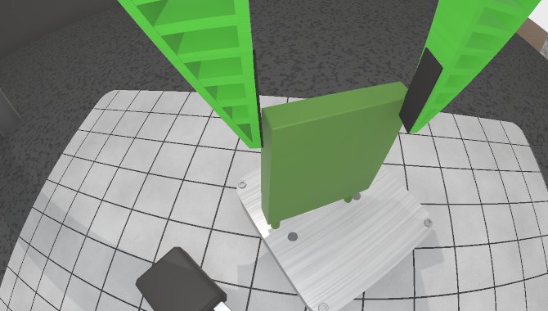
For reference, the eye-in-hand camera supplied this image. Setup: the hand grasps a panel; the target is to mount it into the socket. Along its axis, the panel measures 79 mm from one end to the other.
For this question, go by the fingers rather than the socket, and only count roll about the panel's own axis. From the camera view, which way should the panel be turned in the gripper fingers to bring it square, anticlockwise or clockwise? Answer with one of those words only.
clockwise
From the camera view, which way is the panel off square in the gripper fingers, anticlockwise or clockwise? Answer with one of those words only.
anticlockwise
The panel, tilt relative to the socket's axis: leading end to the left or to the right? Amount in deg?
4° left
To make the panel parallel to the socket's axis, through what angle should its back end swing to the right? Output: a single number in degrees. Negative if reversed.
-4
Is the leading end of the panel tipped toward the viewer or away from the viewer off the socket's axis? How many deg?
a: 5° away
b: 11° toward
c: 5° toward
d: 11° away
c
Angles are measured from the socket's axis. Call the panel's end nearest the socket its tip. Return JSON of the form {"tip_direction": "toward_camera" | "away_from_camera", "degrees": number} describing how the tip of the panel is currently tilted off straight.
{"tip_direction": "toward_camera", "degrees": 5}
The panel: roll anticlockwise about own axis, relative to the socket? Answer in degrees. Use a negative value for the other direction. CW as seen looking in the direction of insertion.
-10
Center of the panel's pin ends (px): (313, 212)
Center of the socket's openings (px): (326, 215)
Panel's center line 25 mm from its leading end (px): (321, 189)
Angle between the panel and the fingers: 7°
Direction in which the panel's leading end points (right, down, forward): [-0.04, 0.70, 0.71]
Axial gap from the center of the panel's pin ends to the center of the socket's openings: 3 mm
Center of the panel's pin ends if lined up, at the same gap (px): (327, 213)
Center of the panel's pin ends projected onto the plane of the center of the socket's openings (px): (312, 214)
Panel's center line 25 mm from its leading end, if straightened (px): (317, 191)
